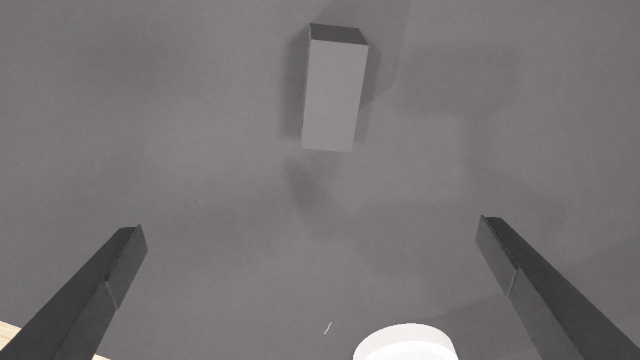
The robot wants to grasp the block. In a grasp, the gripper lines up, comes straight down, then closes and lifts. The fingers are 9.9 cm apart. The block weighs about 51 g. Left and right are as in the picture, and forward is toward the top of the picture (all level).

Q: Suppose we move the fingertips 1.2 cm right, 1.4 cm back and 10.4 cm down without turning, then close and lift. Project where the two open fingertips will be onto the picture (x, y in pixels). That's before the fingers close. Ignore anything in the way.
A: (240, 134) and (423, 129)

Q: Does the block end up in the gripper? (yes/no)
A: yes
